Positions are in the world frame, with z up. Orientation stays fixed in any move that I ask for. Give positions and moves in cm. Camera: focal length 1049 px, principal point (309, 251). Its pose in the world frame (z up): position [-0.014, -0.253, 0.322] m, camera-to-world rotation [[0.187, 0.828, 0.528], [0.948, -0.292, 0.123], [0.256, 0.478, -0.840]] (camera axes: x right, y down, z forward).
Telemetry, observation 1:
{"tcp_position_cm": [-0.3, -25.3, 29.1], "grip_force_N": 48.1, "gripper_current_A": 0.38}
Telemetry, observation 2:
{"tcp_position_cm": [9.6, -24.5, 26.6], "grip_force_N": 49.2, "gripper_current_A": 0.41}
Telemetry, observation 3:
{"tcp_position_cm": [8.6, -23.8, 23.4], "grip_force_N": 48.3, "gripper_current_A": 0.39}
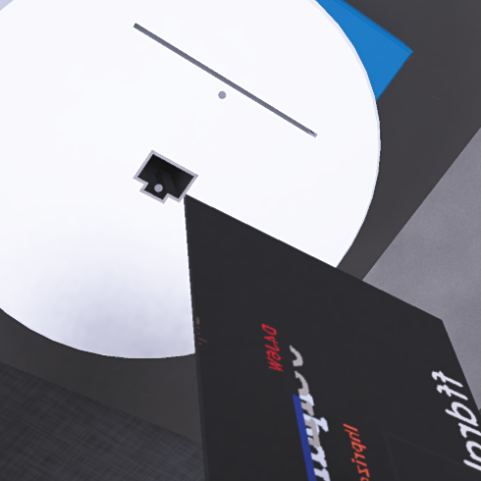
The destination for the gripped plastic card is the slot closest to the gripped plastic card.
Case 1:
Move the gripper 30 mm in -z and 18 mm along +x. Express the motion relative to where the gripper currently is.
[1.8, 0.0, -3.0]
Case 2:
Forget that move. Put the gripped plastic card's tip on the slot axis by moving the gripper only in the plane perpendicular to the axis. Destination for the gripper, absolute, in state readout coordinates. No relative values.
[8.5, -23.7, 23.4]
